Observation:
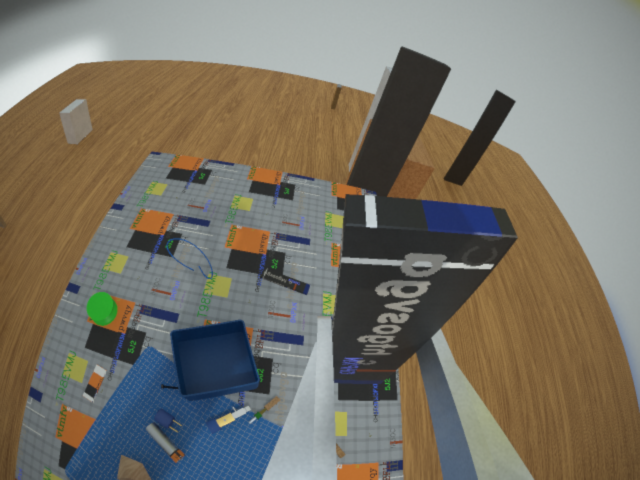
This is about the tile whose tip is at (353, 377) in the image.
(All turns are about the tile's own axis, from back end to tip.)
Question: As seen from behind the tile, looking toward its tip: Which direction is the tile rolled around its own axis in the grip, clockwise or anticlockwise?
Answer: clockwise
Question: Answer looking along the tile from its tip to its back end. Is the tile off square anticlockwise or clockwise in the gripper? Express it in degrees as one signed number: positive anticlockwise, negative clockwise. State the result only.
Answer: 4.0
